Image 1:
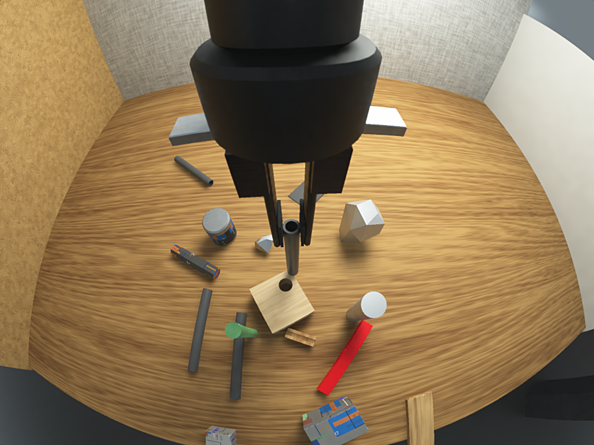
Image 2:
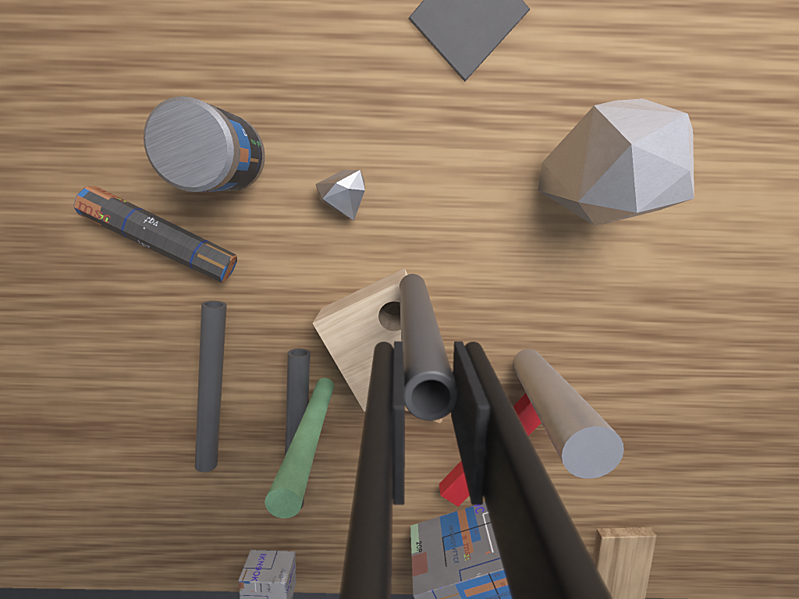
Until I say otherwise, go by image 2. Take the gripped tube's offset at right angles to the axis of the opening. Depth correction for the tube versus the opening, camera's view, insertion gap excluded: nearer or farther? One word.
farther
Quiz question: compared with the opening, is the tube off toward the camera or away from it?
Toward it
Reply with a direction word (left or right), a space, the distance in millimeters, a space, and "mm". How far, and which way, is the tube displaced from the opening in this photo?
right 10.5 mm
